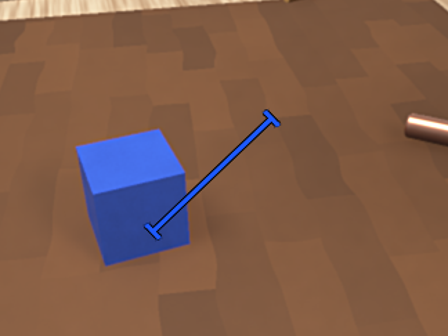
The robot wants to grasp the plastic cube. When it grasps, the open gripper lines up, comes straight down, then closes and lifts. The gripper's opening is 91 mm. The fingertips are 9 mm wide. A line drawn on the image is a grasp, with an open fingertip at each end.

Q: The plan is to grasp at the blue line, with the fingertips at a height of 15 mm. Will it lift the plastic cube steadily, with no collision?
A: No.
